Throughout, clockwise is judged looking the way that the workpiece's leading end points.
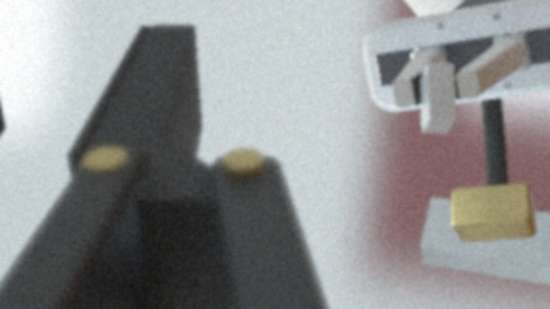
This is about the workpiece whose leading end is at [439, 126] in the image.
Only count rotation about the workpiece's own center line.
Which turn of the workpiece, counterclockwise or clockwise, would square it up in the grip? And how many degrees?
24° clockwise
